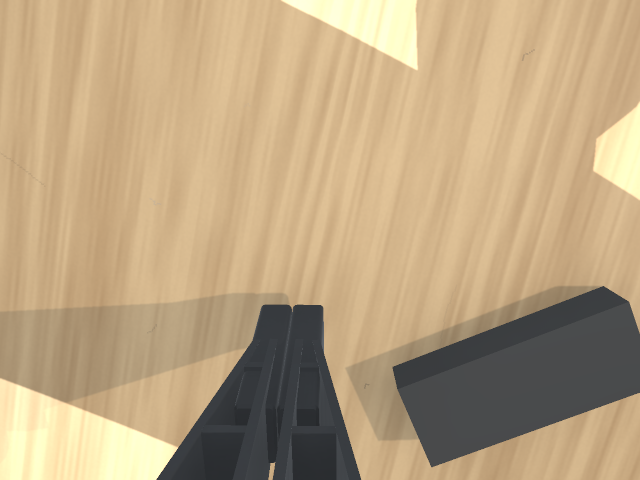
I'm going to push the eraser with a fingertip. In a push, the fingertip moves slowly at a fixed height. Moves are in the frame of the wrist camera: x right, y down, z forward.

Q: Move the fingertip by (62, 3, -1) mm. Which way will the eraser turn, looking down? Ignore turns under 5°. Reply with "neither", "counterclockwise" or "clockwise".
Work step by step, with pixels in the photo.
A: The push goes from (293, 327) to (563, 342).
In the photo, it goes mostly right.
The center of mass is at (518, 376).
The push's line passes above the center of mass.
Pushing right, above the center of mass, turns it clockwise.
Answer: clockwise

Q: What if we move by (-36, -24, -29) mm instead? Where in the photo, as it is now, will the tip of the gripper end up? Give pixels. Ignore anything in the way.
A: (84, 219)
